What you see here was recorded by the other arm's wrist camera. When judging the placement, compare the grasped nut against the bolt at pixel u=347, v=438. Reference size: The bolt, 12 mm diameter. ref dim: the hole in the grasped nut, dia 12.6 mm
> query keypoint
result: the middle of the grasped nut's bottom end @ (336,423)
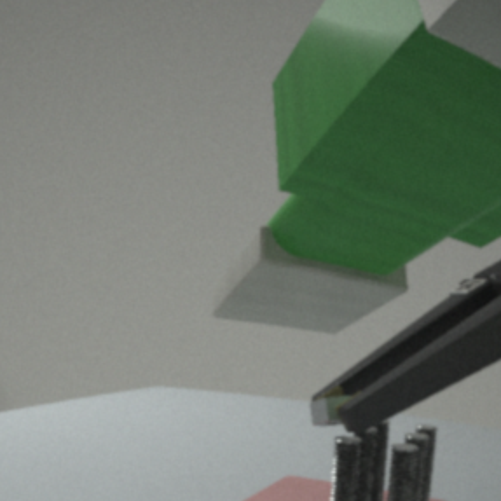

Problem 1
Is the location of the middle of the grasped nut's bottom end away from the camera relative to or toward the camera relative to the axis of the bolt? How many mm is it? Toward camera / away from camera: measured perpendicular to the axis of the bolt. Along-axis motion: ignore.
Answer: Can't tell exactly from this view: probably between 2.0 mm away and 18.0 mm away. I'd look again from closer, or from another side.

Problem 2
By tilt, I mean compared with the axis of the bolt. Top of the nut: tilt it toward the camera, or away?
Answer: Toward

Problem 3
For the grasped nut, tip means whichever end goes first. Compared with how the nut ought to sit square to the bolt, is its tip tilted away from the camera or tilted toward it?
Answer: Toward it

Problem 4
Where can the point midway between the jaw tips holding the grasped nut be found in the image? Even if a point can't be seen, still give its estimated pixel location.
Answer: (330,416)

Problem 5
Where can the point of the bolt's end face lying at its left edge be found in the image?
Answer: (334,437)

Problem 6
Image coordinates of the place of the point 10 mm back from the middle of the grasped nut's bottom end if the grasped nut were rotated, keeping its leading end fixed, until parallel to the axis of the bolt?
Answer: (337,400)

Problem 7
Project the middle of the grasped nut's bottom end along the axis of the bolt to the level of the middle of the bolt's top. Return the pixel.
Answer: (336,433)
